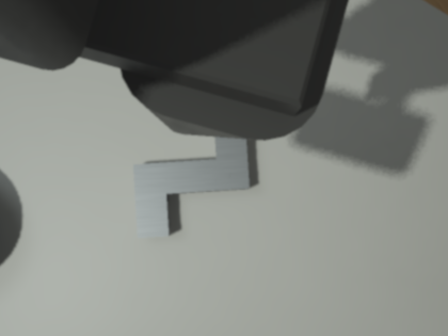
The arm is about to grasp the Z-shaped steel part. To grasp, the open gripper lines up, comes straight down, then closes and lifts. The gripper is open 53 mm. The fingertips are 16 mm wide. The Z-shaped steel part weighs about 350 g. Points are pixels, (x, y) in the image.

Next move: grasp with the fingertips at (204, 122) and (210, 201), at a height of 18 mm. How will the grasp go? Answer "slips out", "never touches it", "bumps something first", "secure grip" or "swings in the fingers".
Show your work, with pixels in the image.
Way in: clear.
Between the pads: nothing. They close 3 mm short of it.
Answer: never touches it
